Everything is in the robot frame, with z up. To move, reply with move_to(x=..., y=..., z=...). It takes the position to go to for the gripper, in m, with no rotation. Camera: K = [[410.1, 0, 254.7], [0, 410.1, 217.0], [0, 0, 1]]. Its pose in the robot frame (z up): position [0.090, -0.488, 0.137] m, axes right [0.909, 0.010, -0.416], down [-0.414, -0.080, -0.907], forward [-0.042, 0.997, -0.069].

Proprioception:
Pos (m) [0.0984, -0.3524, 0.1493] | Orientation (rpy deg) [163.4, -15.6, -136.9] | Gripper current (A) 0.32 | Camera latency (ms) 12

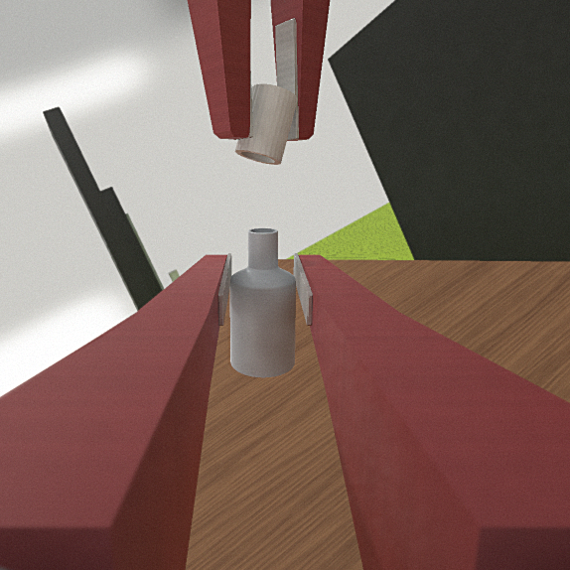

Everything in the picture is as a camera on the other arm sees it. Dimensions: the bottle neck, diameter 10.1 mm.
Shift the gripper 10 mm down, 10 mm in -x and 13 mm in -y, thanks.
move_to(x=0.0884, y=-0.3654, z=0.1393)
